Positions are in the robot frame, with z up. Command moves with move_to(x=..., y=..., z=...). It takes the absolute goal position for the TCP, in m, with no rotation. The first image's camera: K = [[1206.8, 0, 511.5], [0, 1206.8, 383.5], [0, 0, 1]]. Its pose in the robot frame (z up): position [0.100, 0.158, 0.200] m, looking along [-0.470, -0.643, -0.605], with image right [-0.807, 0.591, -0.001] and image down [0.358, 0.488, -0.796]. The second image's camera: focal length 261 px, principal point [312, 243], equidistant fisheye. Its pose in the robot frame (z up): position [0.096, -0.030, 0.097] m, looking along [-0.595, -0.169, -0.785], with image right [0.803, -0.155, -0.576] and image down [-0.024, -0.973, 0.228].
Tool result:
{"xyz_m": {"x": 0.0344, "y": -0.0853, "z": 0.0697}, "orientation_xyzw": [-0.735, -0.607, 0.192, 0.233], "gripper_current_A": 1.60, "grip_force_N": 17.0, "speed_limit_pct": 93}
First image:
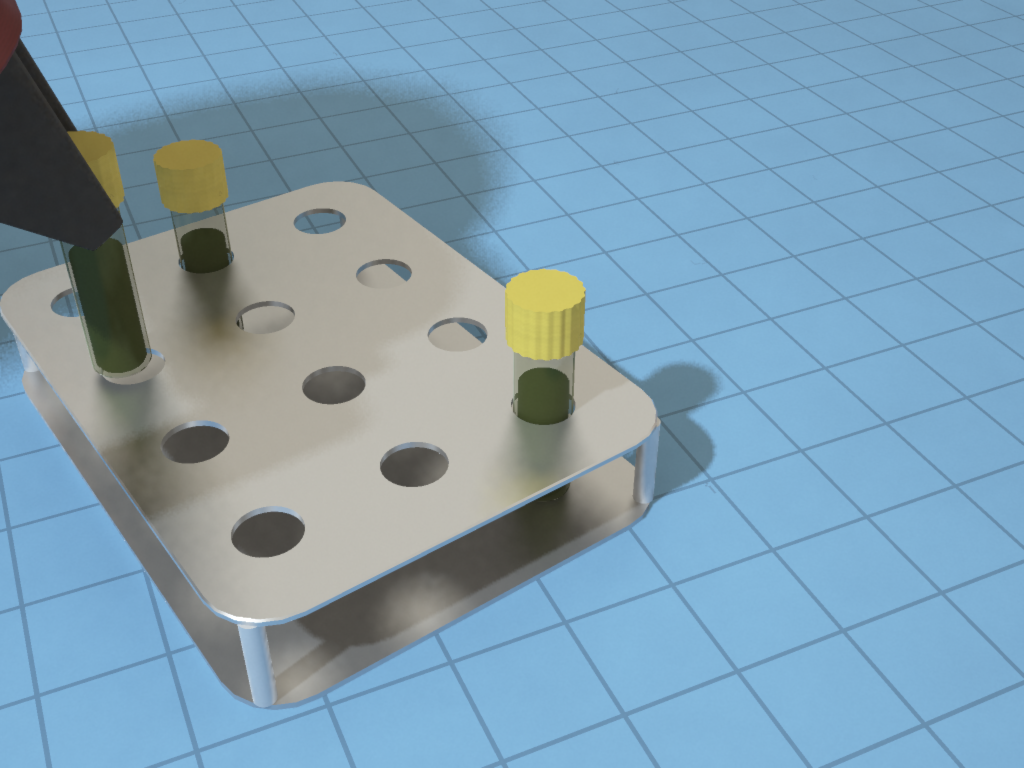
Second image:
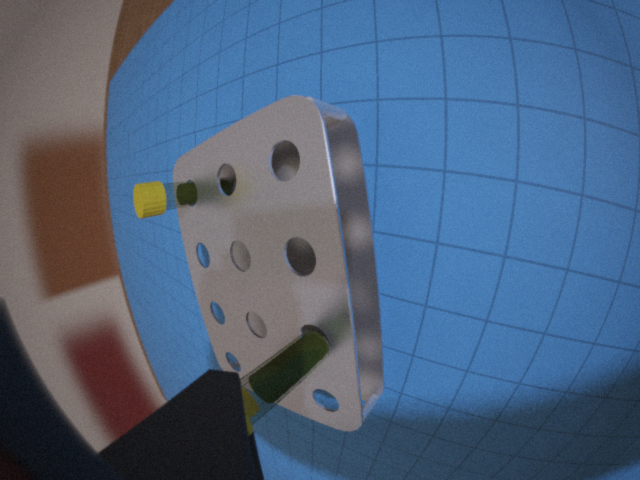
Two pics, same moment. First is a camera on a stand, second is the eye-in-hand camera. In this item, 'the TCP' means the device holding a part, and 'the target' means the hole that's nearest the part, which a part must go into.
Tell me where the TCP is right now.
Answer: {"x": 0.0344, "y": -0.0853, "z": 0.0697}
